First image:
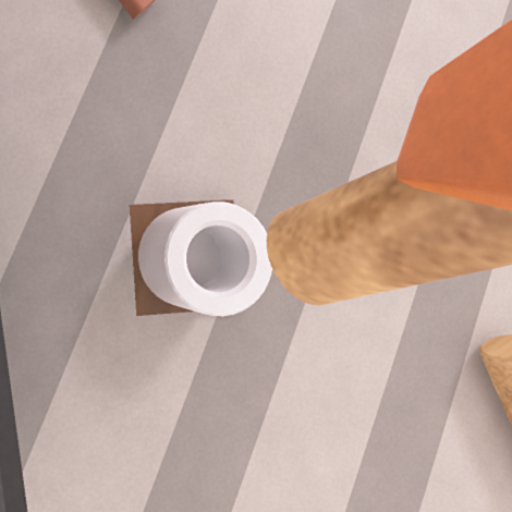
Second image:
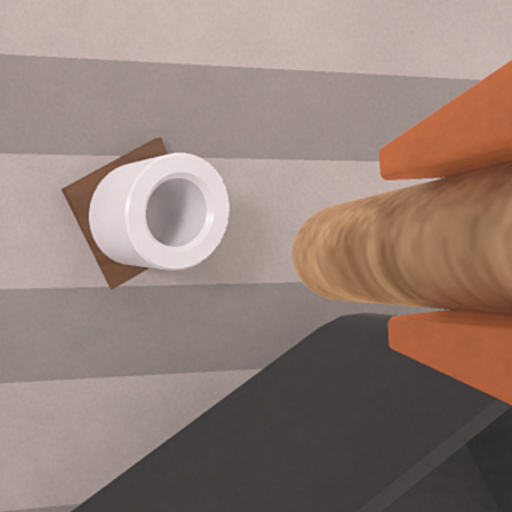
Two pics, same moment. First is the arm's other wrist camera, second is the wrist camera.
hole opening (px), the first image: (220, 258)
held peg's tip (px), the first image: (301, 257)
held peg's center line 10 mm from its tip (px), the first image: (380, 231)
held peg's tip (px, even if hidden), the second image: (341, 252)
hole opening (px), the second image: (179, 212)
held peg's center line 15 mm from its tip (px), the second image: (431, 245)
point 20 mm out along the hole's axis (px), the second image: (265, 208)
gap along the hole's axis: 31.2 mm
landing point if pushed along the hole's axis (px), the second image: (184, 244)
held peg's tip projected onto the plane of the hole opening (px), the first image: (189, 253)
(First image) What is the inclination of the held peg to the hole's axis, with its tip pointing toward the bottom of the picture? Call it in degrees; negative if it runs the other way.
17
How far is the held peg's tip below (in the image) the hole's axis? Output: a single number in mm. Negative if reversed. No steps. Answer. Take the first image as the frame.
-0.8
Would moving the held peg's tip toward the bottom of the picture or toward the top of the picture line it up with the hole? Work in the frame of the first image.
down
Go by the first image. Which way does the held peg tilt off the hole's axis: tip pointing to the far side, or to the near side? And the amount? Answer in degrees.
13 deg to the near side
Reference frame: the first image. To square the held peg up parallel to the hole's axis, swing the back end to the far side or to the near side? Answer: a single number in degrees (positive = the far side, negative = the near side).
-13
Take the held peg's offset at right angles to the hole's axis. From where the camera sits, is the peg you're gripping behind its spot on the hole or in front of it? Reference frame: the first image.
In front
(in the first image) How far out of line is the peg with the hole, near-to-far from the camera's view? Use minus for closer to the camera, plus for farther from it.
-5.9 mm
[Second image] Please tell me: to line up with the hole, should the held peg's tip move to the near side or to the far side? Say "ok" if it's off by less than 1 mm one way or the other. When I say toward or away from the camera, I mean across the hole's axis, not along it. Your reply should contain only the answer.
near side
